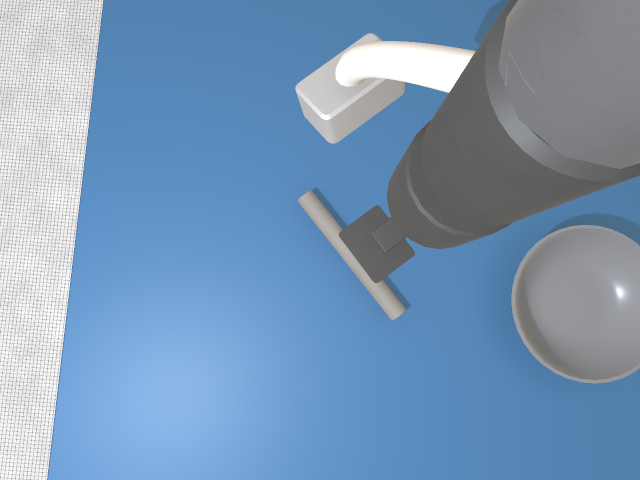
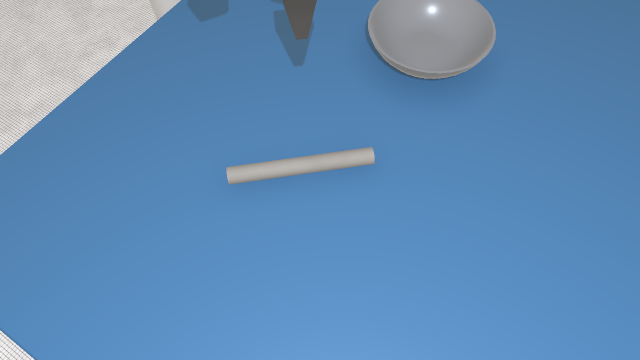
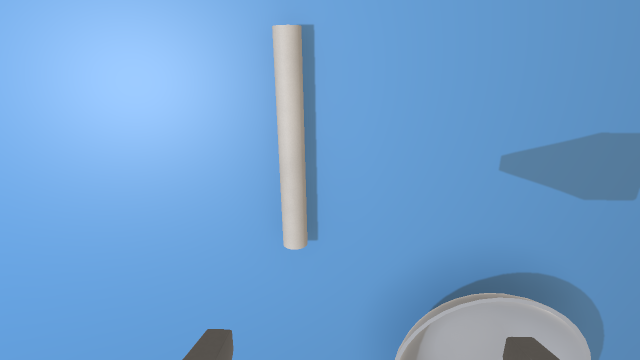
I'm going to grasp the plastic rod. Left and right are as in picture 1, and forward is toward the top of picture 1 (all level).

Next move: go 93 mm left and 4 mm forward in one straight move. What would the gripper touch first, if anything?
Nothing
